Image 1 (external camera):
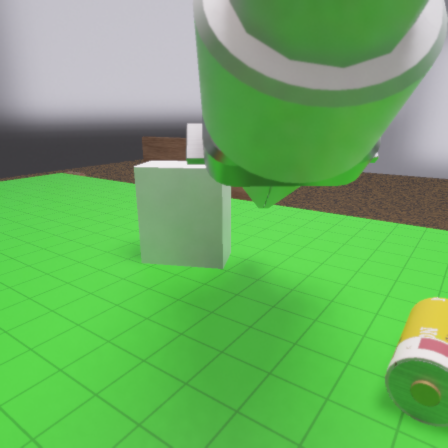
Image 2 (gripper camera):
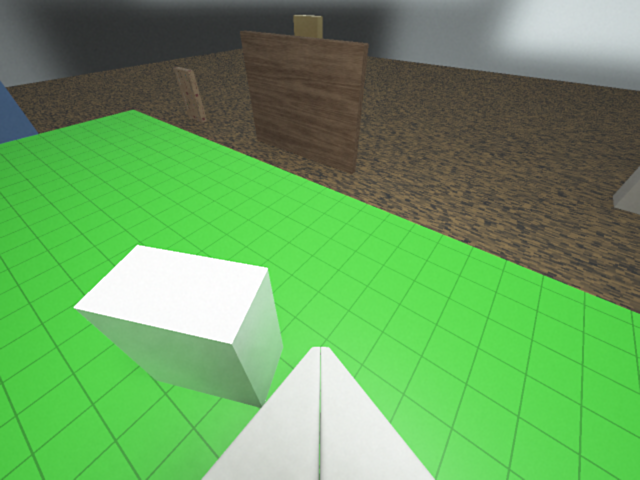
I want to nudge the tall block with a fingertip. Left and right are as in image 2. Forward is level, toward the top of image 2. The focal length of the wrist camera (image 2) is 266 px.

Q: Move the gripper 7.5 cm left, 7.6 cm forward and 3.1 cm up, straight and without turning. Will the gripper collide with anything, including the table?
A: Yes

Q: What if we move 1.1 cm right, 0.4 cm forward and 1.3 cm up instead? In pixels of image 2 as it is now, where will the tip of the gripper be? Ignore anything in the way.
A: (348, 325)

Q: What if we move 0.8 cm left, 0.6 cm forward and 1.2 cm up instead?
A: (301, 322)

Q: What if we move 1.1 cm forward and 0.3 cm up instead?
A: (320, 323)

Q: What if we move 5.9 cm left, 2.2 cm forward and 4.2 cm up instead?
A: (162, 242)
